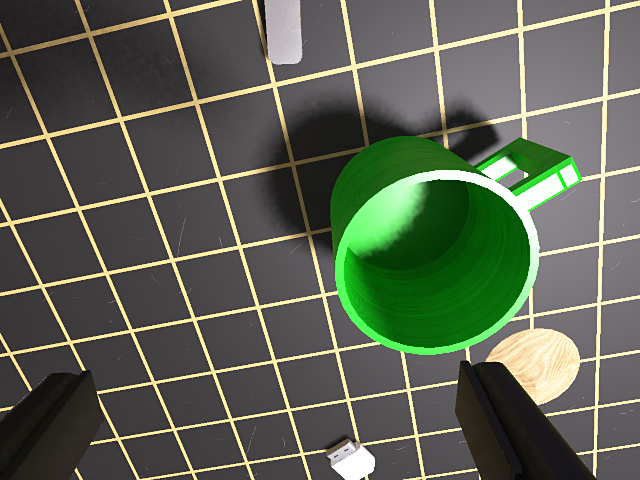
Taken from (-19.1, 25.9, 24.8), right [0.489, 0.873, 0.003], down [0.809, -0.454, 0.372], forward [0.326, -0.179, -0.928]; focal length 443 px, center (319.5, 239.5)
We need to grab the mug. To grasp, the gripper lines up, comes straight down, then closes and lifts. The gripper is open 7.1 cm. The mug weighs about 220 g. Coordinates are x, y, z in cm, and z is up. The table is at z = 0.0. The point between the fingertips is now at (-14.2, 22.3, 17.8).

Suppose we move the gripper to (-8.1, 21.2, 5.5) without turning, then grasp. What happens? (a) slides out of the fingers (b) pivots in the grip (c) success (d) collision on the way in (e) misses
d

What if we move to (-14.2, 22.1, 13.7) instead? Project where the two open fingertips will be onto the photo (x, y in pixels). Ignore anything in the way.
(158, 298) and (408, 291)

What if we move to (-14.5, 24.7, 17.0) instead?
(201, 308) and (551, 299)
